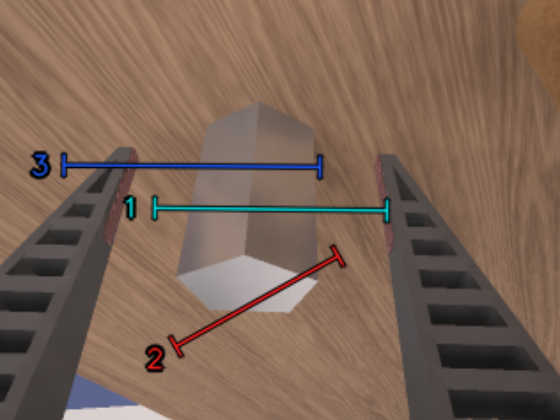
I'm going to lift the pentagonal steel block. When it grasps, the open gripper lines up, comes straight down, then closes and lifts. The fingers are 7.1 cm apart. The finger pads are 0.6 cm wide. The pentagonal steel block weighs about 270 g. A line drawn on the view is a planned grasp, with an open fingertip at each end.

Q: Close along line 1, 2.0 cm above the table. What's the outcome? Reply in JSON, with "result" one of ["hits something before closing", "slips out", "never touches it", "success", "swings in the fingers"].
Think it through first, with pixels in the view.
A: Open fingertips: [154, 207] and [386, 210]
Way in: clear.
The fingers overlap it by 2.4 cm from their tips.
Width at the pads: 2.7 cm
Once gripped, the pads press on it about 20° from head-on.
Weight: about 270 g
Center of mass: [255, 201], 0.8 cm horizontally from the middle of where it's gripped
The pads can hold that.
Answer: {"result": "success"}
